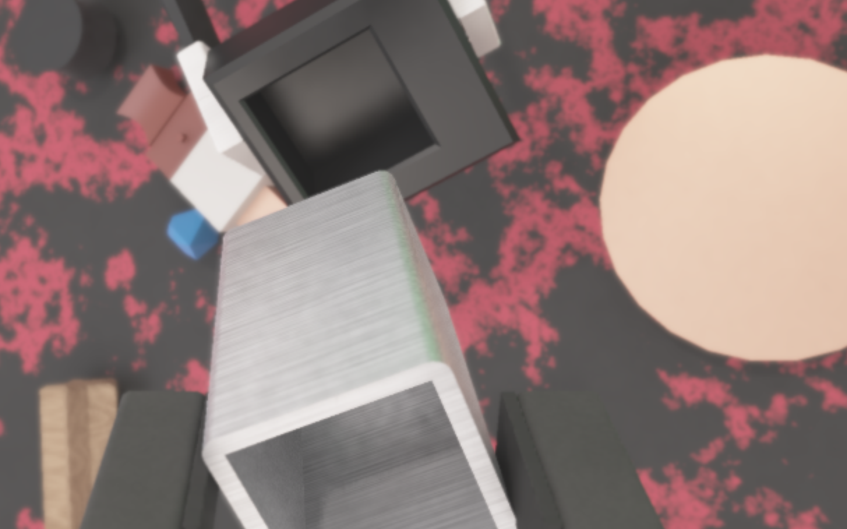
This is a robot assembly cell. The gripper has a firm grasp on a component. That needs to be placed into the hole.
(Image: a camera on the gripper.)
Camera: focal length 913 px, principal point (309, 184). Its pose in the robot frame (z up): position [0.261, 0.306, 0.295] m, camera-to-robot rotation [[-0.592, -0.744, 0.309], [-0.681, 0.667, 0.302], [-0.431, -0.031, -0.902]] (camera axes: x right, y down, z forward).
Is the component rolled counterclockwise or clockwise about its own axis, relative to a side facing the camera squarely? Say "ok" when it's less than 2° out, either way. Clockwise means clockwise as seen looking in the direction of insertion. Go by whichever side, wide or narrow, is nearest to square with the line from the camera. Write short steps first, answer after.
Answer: Across its leading end, its midline runs from (256, 304) to (421, 242)
Square to the camera, that would run from (249, 285) to (425, 262)
So it's rolled about 15° counterclockwise
Final answer: counterclockwise
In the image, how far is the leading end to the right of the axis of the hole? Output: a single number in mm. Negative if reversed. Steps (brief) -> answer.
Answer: Leading end at (337, 273), hole at (341, 124)
Gap along the axis ≈ 52.4 mm
Pushed straight in, it lands at (322, 147)
Its miss has a component of 22.2 px left
Scale that way ≈ 4.58 px/mm
Offset = 22.2 / 4.58 = 4.8 mm
Final answer: -4.8
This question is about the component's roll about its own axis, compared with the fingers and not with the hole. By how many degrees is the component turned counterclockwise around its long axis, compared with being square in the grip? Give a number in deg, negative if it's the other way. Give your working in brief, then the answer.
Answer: Across its leading end, its midline runs from (256, 304) to (421, 242)
Square in the fingers, that would run from (248, 275) to (426, 272)
So it's rolled about 23° counterclockwise
Final answer: 23
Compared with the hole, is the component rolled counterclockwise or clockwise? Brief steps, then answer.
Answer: Across its leading end, its midline runs from (256, 304) to (421, 242)
Matched to the hole, that would run from (261, 313) to (416, 232)
So it's rolled about 8° clockwise
Final answer: clockwise
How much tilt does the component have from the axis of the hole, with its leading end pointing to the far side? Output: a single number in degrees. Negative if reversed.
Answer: 1
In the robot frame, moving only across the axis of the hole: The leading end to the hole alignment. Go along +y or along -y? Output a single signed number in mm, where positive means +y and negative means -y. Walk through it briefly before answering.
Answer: Move right ≈ 4.8 mm, along [-0.49, -0.78, -0.39]
Move to the far side ≈ -4.8 mm, along [-0.61, 0.63, -0.49]
y: 4.8 × -0.78 + -4.8 × 0.63 = -6.8 mm
Final answer: -6.8
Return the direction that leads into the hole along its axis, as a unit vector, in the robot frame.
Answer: [0.63, 0.00, -0.78]
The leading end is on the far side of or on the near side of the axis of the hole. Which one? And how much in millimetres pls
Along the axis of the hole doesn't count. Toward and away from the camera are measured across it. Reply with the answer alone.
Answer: far side, 4.8 mm
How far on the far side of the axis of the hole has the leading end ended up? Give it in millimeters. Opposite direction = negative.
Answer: 4.8
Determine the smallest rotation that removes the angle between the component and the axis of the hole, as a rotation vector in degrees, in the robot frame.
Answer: [-1, -1, -1]
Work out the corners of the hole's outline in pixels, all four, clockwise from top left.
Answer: (244, 102), (369, 30), (435, 146), (316, 210)
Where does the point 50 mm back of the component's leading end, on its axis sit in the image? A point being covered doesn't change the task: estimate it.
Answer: (365, 487)
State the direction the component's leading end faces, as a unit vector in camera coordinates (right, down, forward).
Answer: [-0.04, -0.42, 0.91]
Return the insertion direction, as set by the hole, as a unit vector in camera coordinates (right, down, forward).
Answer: [-0.04, -0.44, 0.90]
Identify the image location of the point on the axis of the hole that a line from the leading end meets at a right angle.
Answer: (362, 245)
